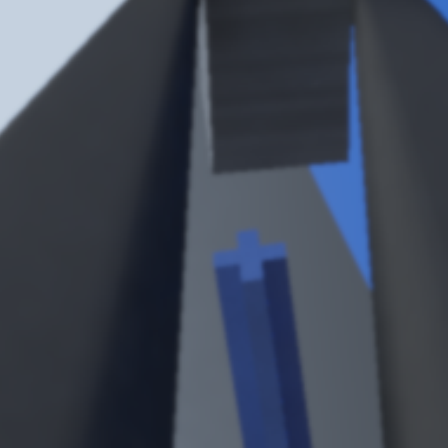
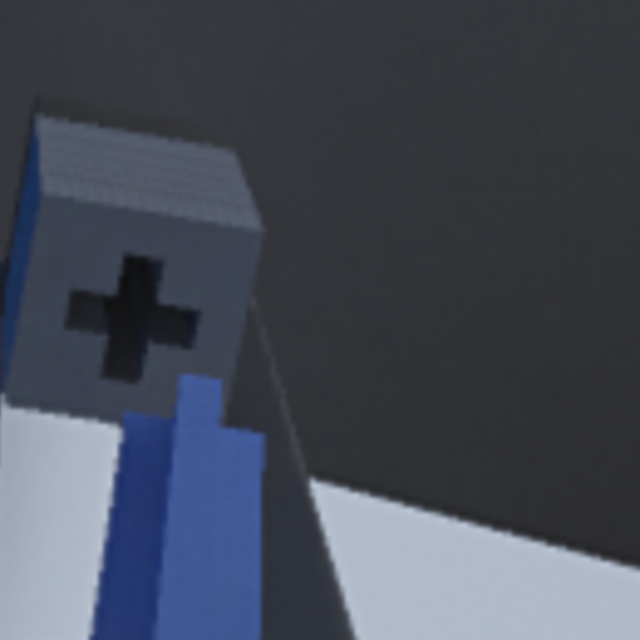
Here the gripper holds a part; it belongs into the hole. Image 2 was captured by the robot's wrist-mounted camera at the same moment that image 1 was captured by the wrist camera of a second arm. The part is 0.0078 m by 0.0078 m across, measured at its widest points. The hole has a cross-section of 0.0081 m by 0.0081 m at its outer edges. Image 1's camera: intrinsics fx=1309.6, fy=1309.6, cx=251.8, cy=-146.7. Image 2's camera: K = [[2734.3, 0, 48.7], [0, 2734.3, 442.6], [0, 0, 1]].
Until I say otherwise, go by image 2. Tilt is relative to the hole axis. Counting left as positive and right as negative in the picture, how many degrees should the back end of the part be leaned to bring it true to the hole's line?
-5.8°
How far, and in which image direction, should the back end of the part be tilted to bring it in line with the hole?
5.8° to the right
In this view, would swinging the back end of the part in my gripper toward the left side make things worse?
Yes
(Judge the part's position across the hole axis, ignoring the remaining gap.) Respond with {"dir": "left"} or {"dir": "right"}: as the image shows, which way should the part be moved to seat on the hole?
{"dir": "left"}
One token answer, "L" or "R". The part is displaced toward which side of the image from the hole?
R
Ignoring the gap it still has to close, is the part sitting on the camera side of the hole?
No
